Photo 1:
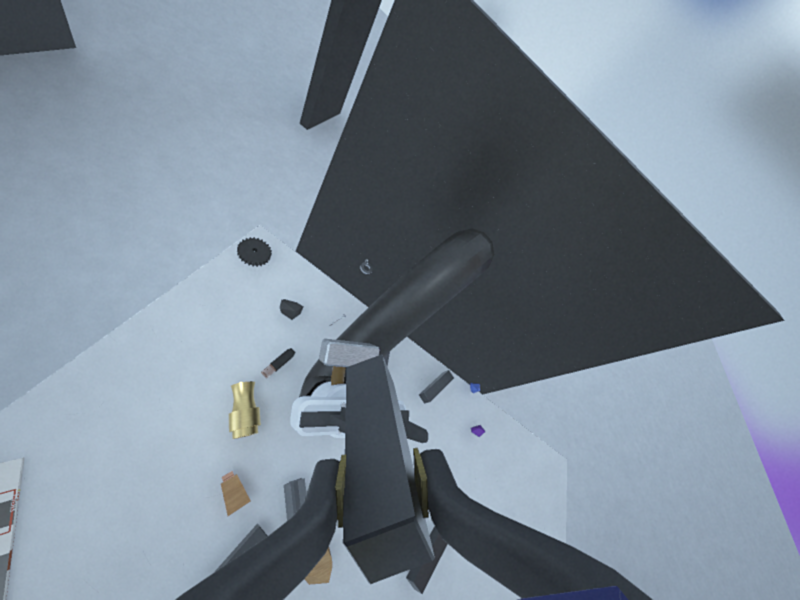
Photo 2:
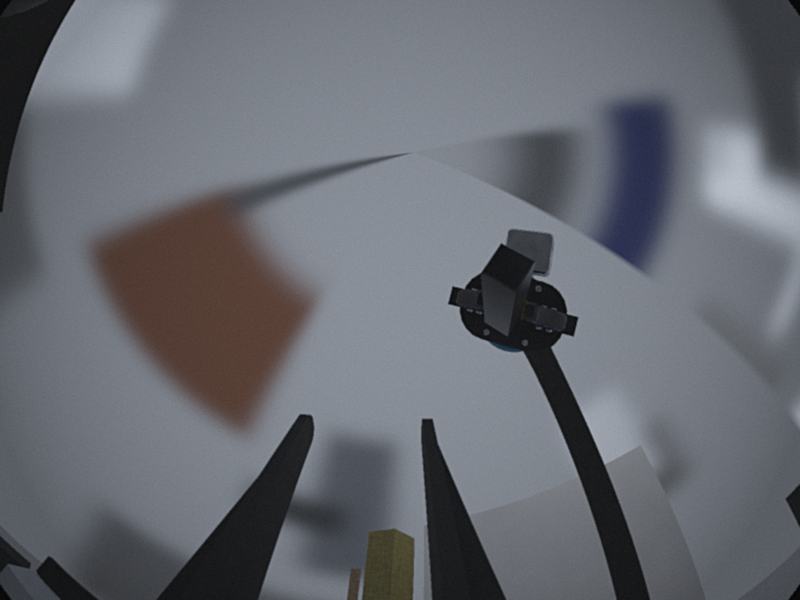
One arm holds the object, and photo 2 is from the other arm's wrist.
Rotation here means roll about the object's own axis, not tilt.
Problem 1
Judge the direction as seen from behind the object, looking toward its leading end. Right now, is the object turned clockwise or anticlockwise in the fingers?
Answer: anticlockwise
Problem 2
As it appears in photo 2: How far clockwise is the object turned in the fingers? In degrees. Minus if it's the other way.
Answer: 17
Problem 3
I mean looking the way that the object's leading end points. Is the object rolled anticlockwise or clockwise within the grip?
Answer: anticlockwise
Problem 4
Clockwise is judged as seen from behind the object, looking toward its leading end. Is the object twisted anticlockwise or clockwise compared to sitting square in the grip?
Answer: anticlockwise
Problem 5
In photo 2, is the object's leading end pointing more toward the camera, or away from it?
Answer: toward
